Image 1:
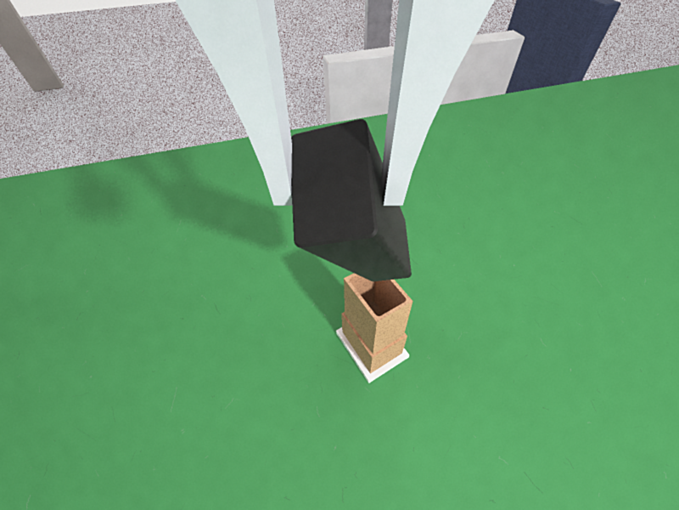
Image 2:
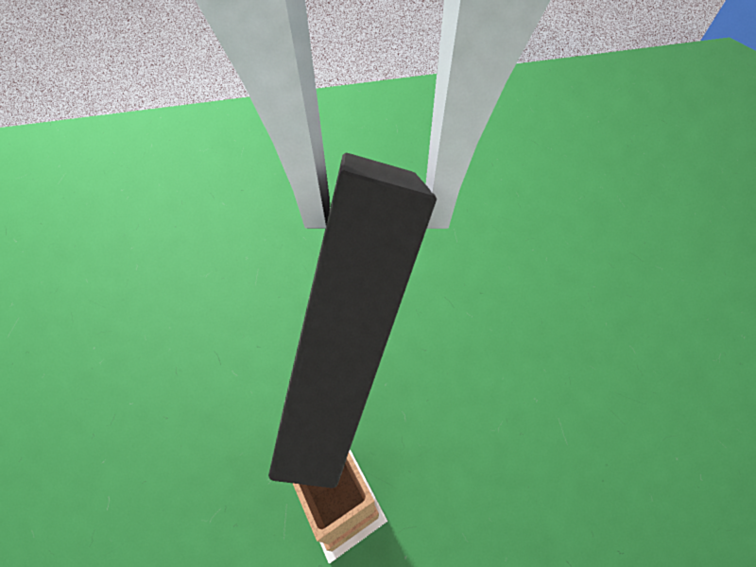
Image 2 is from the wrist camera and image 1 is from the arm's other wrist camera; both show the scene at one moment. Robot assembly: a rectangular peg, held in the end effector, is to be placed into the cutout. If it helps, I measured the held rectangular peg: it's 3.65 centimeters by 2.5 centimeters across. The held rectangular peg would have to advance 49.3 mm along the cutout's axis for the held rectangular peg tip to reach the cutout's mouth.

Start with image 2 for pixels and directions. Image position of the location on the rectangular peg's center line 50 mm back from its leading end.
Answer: (337, 341)

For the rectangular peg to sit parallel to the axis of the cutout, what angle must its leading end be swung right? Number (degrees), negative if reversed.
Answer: 15

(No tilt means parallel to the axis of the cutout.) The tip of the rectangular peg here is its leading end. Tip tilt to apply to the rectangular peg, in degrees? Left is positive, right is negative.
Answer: -15°

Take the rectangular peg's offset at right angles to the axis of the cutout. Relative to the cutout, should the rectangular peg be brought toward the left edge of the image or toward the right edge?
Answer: It should be brought toward the right edge.

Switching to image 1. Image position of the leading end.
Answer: (387, 249)

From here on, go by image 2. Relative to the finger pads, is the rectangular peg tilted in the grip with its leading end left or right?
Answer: Left

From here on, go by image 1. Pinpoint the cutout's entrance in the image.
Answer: (377, 289)

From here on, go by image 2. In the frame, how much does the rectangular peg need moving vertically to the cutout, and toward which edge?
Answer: 4.2 mm, toward the bottom edge

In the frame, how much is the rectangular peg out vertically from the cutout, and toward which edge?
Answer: 4.2 mm, toward the top edge

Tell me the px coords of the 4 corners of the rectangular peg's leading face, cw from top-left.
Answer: (285, 406), (338, 415), (335, 487), (269, 480)

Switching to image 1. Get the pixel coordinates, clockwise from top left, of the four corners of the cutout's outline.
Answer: (348, 279), (377, 264), (407, 300), (377, 317)

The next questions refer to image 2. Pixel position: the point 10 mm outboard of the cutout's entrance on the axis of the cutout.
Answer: (324, 473)

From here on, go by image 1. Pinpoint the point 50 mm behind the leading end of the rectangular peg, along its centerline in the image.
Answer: (370, 229)

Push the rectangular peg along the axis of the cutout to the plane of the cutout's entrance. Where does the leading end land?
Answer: (381, 294)

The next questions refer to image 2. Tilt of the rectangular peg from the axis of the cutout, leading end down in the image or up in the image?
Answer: Down

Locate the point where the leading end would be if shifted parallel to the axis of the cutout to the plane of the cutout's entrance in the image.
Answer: (321, 468)

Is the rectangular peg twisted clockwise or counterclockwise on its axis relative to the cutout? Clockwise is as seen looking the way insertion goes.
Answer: Clockwise

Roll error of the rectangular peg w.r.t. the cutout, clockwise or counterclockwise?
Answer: Clockwise

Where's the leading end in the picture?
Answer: (307, 443)

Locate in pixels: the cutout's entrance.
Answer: (326, 477)
